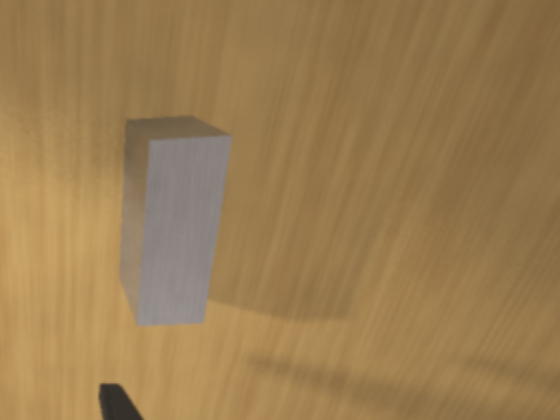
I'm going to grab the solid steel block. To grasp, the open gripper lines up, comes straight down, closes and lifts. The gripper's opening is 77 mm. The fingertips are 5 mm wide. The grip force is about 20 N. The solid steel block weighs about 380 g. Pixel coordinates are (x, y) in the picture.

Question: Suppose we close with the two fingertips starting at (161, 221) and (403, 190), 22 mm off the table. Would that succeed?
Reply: No
